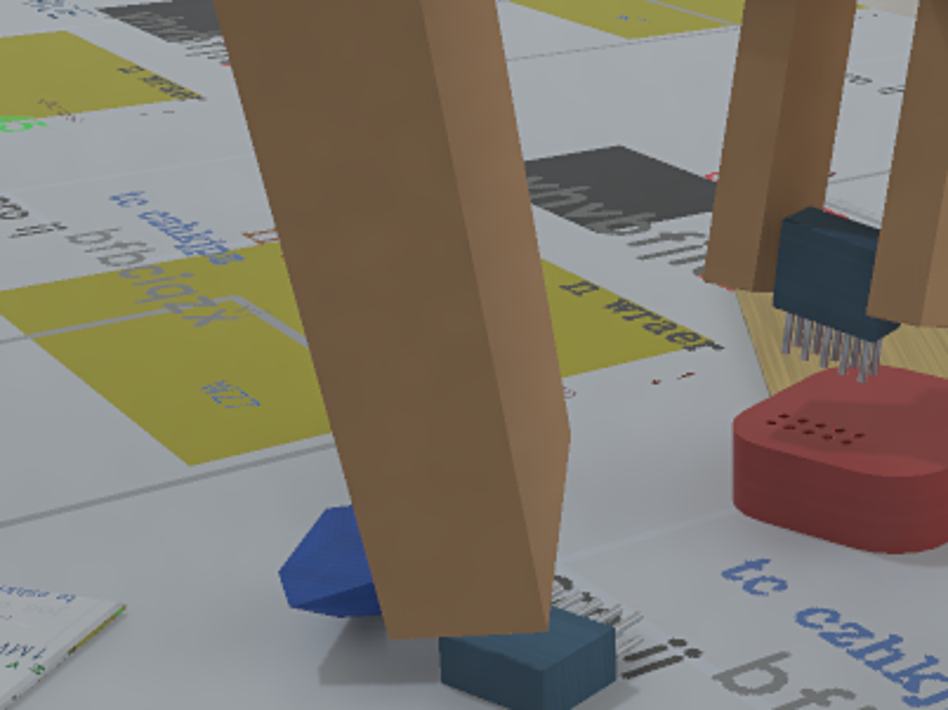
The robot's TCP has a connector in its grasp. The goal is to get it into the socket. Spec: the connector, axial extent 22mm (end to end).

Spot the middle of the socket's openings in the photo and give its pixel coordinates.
(814, 428)
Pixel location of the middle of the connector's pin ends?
(829, 363)
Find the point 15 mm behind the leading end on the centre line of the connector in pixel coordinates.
(841, 274)
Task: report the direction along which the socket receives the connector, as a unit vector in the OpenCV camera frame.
[-0.02, 0.90, 0.44]
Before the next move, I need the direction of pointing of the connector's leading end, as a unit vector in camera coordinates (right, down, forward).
[-0.12, 0.85, 0.51]
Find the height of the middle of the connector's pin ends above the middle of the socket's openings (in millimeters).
9.9
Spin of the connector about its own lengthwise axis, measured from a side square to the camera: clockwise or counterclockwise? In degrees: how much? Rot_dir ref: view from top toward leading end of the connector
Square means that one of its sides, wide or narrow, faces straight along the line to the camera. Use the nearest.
27° clockwise
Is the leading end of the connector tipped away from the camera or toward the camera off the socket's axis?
away
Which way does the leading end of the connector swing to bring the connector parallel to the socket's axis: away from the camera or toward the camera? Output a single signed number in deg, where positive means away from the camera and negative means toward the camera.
-5
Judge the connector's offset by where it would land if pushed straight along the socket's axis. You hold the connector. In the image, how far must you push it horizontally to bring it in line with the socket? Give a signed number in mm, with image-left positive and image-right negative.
+2.2 mm
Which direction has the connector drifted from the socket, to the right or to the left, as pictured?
It has drifted to the right.
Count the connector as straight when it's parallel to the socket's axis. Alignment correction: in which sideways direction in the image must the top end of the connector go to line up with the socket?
Left
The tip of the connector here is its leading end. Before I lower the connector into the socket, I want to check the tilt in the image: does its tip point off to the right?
No
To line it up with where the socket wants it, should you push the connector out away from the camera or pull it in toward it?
Pull in
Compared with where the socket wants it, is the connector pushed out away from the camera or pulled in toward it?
Pushed out
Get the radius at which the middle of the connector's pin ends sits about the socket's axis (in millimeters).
3.7
